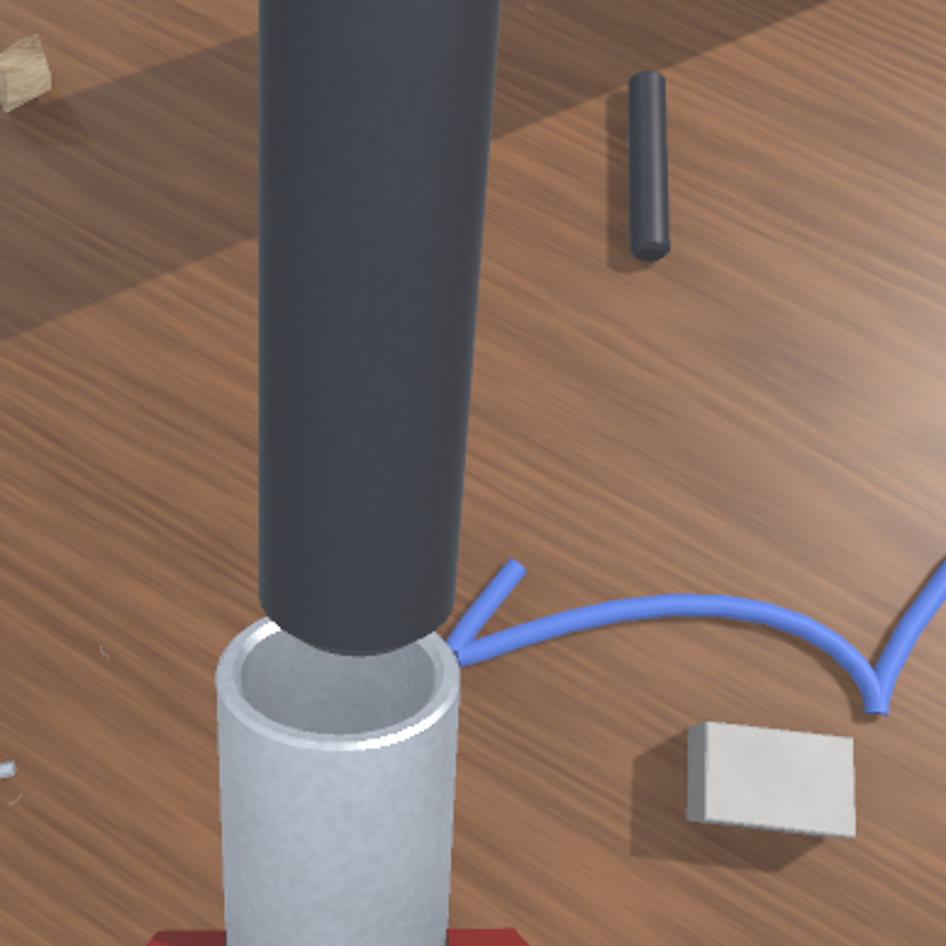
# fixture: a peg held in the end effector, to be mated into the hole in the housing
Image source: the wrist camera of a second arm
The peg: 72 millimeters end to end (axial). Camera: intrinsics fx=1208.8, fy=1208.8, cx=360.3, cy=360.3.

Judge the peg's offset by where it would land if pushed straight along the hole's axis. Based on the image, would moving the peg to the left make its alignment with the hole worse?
No
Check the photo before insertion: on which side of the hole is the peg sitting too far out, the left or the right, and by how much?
The right, 1.2 mm
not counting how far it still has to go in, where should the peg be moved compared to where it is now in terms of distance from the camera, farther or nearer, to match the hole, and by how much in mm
farther, 8.1 mm
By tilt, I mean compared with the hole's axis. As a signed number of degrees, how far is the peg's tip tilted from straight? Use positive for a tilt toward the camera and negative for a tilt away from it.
-2°
